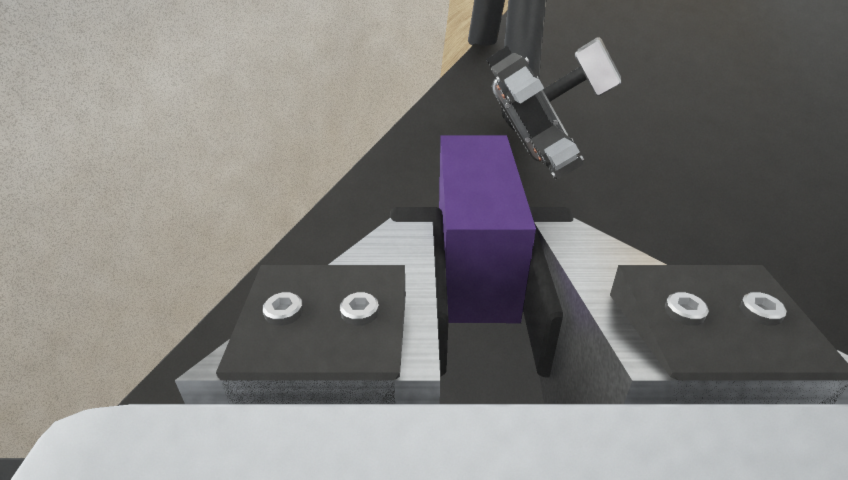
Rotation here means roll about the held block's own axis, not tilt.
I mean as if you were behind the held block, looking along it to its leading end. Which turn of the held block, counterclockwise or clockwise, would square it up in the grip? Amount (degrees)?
0°
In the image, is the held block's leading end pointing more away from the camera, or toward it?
Away
